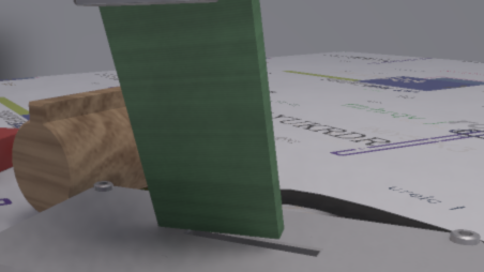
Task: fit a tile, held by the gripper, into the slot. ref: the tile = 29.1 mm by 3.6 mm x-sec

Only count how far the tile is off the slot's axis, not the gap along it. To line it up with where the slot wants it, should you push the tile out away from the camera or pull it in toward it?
Pull in
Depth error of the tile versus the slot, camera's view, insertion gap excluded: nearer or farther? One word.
farther
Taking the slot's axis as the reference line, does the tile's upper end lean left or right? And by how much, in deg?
Left, 10°
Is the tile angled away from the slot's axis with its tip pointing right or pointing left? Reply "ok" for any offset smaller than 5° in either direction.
Right
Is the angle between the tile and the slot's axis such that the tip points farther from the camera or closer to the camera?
Farther
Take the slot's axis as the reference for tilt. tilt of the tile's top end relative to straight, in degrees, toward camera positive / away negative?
+18°
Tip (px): (218, 228)
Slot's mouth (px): (250, 240)
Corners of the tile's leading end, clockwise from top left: (164, 217), (284, 229), (279, 240), (158, 227)
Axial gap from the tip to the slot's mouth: 2.1 mm
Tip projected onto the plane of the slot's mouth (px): (217, 236)
